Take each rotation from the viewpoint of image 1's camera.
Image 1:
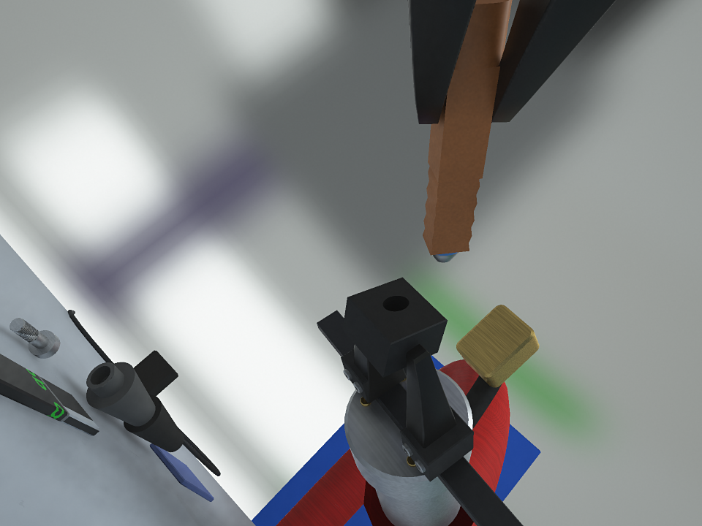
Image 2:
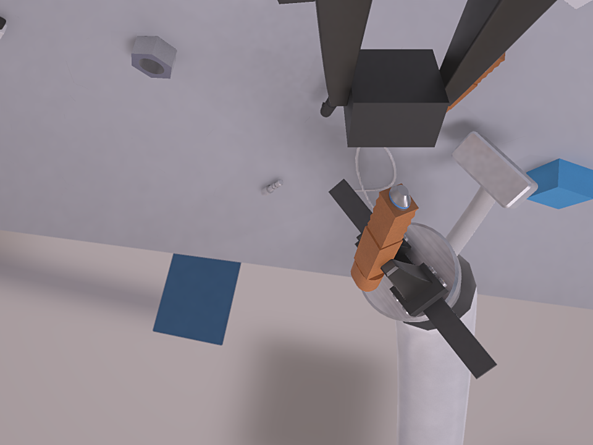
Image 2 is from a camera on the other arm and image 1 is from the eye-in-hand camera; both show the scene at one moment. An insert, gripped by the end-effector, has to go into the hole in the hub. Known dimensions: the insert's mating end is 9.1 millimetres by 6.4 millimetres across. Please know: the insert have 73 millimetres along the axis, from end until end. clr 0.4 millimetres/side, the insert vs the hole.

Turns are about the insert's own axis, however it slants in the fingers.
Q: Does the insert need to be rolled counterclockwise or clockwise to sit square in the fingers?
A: clockwise
